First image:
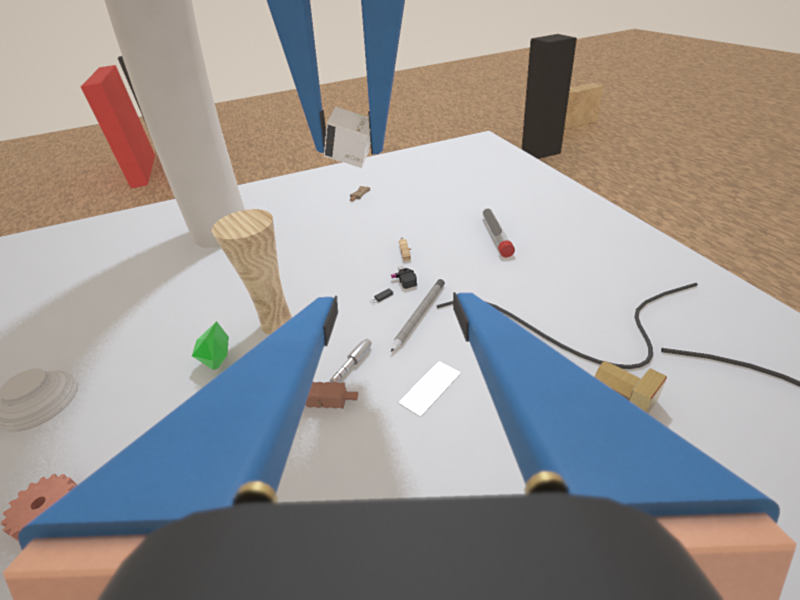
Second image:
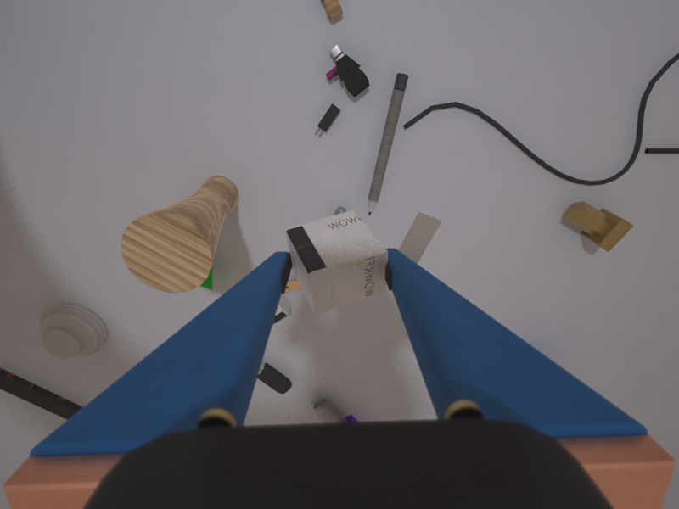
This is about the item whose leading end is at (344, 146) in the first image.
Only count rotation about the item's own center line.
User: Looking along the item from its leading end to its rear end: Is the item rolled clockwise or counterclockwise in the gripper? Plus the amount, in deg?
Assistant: 20.9° clockwise
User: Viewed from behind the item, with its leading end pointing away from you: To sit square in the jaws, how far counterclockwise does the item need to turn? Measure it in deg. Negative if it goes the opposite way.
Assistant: -20.9
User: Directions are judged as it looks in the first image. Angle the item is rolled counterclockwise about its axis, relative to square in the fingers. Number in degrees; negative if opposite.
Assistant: -20.9
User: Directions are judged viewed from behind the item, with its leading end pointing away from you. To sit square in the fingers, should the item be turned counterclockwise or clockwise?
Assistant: clockwise
